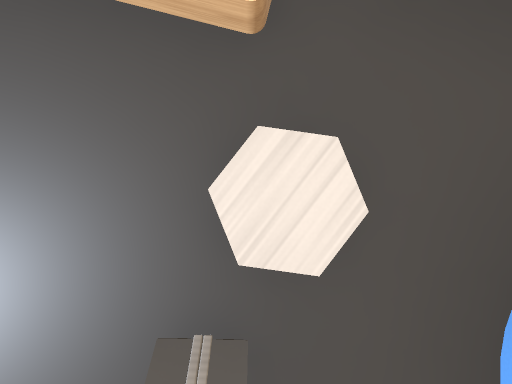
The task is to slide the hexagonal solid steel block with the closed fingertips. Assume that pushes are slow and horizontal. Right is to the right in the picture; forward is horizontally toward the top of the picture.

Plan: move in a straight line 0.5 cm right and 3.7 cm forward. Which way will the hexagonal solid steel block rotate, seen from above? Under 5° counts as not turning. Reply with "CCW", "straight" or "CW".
CW

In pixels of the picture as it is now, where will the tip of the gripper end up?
[226, 203]

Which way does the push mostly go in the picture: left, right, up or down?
up

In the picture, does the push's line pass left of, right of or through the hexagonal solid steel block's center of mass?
Left of it
